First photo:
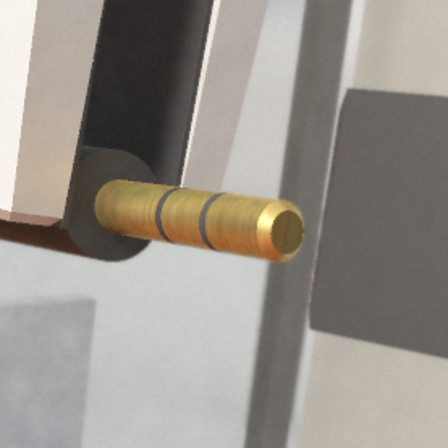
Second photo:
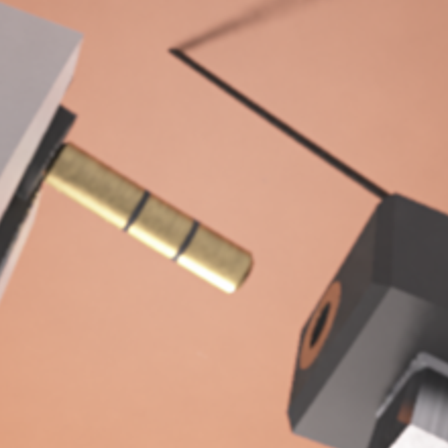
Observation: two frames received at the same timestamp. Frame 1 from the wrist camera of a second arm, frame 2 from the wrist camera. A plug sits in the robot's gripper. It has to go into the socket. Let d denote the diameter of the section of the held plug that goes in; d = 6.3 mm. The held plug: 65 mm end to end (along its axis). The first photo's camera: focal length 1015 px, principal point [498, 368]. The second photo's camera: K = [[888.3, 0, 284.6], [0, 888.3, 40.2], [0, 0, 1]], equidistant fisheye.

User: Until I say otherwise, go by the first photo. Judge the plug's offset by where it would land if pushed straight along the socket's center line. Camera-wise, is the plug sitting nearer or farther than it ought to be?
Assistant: farther
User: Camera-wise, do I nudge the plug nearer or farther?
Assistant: nearer
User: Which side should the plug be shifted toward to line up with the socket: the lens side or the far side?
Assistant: the lens side
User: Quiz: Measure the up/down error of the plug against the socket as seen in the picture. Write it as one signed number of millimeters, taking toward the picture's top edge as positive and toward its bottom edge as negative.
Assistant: -1.5 mm
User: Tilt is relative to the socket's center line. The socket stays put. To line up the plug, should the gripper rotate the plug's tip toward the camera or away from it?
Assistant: Rotate the tip 9° away from the camera.
